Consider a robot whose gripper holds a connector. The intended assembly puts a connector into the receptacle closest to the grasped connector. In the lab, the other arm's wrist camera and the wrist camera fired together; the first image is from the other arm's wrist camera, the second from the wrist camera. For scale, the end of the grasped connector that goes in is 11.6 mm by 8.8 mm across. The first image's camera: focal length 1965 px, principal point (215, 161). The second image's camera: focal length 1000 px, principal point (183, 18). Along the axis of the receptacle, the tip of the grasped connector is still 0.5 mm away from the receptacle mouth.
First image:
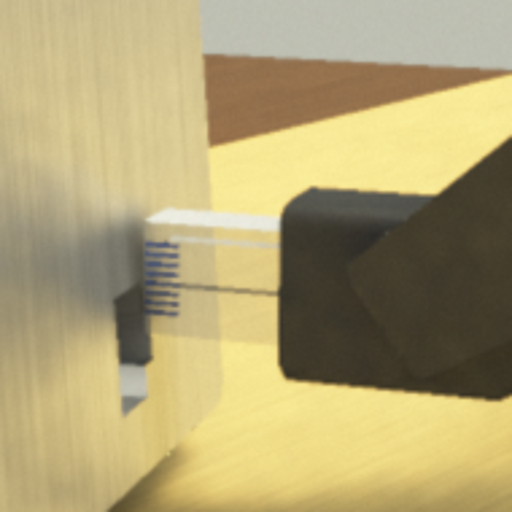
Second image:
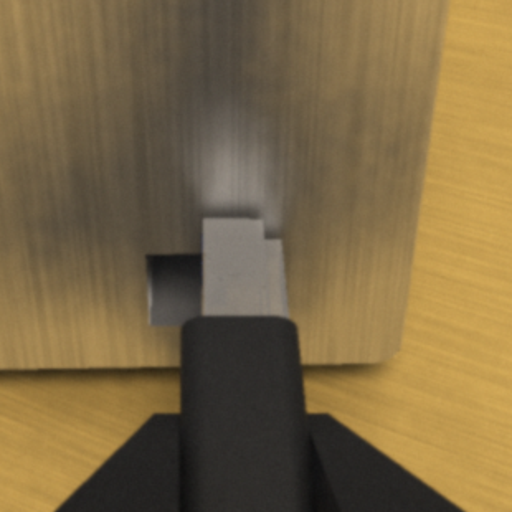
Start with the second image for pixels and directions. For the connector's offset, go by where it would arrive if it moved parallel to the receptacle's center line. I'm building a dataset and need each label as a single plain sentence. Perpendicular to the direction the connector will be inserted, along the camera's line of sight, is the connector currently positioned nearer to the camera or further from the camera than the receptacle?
It is positioned nearer to the camera.
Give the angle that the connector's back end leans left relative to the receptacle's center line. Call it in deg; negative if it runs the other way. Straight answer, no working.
0
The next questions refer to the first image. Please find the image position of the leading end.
(153, 270)
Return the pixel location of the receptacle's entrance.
(131, 349)
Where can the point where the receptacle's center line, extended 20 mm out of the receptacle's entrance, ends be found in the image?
(323, 355)
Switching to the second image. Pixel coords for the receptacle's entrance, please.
(178, 290)
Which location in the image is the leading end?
(231, 252)
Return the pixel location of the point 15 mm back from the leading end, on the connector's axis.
(236, 368)
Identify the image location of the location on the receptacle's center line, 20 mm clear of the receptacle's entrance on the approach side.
(177, 443)
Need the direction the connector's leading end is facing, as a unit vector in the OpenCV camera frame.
[0.00, -0.59, 0.81]
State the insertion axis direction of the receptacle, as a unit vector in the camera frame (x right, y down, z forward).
[0.00, -0.54, 0.84]
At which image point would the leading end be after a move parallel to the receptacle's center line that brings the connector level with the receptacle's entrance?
(231, 249)
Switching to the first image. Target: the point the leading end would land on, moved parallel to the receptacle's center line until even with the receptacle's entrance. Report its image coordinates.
(148, 270)
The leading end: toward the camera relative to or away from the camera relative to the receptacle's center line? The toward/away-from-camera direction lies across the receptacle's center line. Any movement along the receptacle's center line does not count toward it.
Away
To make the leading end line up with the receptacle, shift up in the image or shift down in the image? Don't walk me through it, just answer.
Down
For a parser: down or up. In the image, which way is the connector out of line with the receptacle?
up
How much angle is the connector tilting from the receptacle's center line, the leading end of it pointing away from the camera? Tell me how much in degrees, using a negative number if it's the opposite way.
-1
